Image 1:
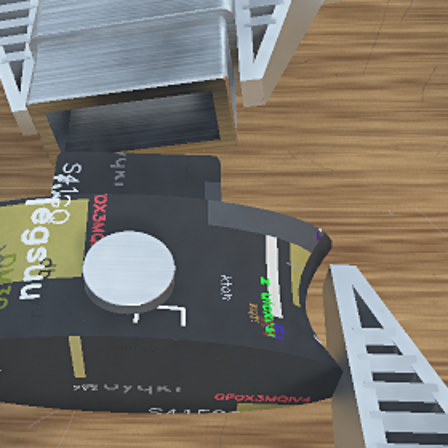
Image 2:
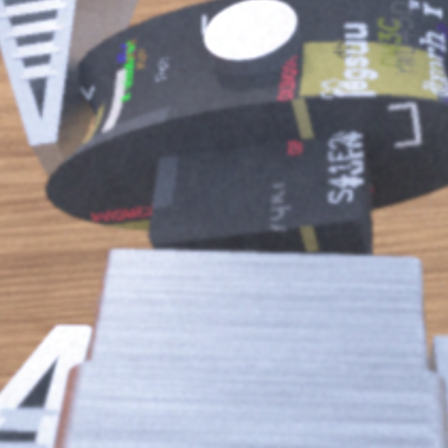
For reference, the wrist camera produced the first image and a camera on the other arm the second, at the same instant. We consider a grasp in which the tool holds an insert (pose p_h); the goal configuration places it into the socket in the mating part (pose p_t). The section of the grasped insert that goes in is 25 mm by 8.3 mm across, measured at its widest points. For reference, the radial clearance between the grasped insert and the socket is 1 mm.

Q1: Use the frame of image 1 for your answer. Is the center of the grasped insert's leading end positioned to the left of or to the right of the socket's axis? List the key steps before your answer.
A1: Leading end at [139, 170], socket at [133, 126]
Gap along the axis ≈ 8.0 mm
Pushed straight in, it lands at [141, 135]
Its miss has a component of 8.4 px to the right
Scale that way ≈ 6.1 px/mm
Offset = 8.4 / 6.1 = 1.4 mm
Answer: right

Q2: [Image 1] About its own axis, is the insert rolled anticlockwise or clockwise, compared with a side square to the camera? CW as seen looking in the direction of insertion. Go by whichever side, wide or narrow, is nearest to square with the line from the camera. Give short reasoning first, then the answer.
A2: Across its leading end, its midline runs from [64, 168] to [214, 173]
Square to the camera, that would run from [64, 166] to [213, 175]
So it's rolled about 3° anticlockwise
Answer: anticlockwise

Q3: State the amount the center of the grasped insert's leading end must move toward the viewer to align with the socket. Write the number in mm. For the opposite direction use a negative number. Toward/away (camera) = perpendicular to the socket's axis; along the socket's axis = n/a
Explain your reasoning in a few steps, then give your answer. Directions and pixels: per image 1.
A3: Image 1: leading end at [139, 170], socket at [133, 126]
Image 2: leading end at [261, 255], socket at [265, 298]
Let g be the gap along the axis, d the offset away from image 1's camera, and s the offset to the right in image 1
s ≈ 1.4 mm
In image 1 it looks 6.8 mm out along the axis: 0.68 g + 0.73 d - 0.01 s = 6.8
In image 2 it looks 4.9 mm out along the axis: 0.78 g - 0.59 d - 0.2 s = 4.9
Solving: g = 8.0 mm, d = 1.8 mm
Answer: 1.8

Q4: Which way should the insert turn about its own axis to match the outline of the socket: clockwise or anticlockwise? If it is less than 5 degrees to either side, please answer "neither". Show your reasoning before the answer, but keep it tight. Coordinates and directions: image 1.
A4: Across its leading end, its midline runs from [64, 168] to [214, 173]
Matched to the socket, that would run from [67, 179] to [213, 162]
So it's rolled about 12° clockwise
Answer: anticlockwise
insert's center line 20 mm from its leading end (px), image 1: [133, 273]
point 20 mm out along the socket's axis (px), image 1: [126, 220]
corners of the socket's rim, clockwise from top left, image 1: [44, 113], [211, 91], [220, 139], [63, 158]
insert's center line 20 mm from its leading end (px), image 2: [268, 137]
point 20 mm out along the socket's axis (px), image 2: [272, 169]
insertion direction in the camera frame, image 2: [-0.02, 0.79, -0.61]
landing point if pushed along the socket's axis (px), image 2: [257, 310]
